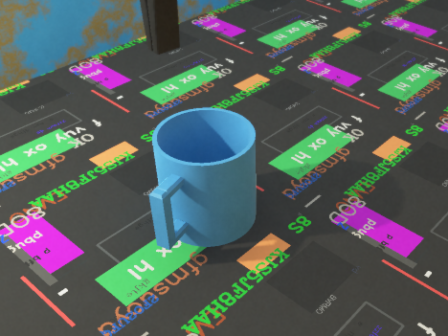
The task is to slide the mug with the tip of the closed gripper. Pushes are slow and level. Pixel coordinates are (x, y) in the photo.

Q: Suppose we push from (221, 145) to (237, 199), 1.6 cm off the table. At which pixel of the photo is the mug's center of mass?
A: (204, 186)

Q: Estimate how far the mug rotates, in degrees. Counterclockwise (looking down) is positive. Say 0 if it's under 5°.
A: -43
